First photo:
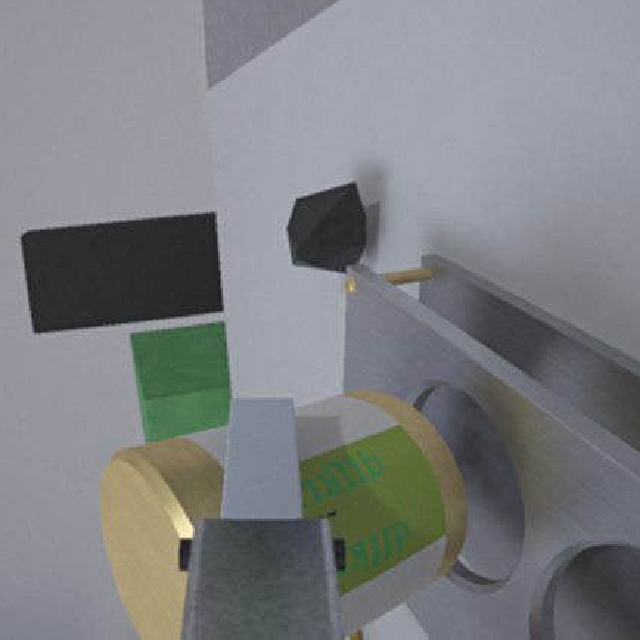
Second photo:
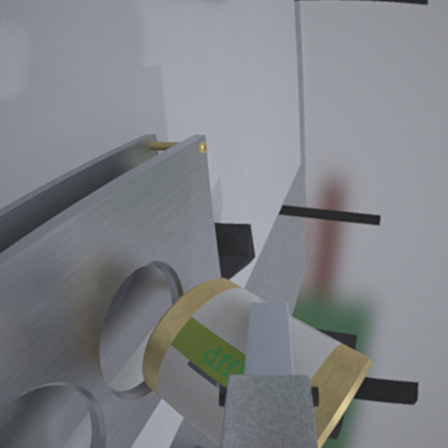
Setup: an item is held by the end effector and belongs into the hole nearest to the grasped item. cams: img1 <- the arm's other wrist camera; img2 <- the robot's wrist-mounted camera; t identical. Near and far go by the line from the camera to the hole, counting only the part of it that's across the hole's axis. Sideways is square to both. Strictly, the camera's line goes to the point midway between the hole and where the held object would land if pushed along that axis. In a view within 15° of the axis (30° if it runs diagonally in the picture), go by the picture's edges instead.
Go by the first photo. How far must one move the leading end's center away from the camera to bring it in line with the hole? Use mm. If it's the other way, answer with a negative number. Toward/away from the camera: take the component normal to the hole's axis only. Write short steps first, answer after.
The first photo: leading end at (383, 490), hole at (450, 489)
The second photo: leading end at (191, 335), hole at (148, 332)
Let g be the gap along the axis, d the offset away from the first photo's camera, and s the offset downward in the first photo
s ≈ -6.0 mm
In the first photo it looks 17.7 mm out along the axis: 0.87 g + 0.49 d + 0.01 s = 17.7
In the second photo it looks -4.7 mm across the axis (down is positive): -0.98 d + 0.2 s = -4.7
Solving: g = 18.4 mm, d = 3.6 mm
=> -3.6
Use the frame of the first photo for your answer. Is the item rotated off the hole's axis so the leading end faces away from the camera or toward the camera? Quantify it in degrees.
Away, 19 degrees
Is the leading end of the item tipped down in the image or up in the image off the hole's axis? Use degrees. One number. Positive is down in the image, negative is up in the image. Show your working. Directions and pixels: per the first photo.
Leading end at (383, 490)
50 mm back along its center line: (232, 553)
If it were straight, that would be at (207, 532)
The difference has a component of 25.4 px down in the image
At about 3.94 px/mm, that's 25.4 / 3.94 = 6.4 mm
Its back end leans asin(6.4 / 50) = 7° that way, so its leading end points up in the image
=> -7
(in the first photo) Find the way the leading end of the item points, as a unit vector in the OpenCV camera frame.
[0.81, -0.03, 0.58]
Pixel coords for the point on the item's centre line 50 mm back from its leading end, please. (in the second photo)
(286, 400)
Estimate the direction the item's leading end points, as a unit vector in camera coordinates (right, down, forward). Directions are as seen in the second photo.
[-0.81, -0.35, 0.46]
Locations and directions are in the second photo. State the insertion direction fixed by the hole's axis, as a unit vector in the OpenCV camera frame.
[-0.96, -0.10, 0.27]
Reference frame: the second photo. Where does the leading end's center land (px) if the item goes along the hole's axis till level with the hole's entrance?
(157, 324)
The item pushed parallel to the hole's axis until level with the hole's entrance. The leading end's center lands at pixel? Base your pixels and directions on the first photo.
(439, 472)
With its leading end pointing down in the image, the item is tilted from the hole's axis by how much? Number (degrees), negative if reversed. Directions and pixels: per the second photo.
-20
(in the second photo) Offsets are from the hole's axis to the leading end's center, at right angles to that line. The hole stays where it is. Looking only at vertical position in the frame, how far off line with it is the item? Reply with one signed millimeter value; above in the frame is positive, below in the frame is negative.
+4.6 mm
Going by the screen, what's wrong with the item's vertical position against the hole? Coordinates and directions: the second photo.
It's high
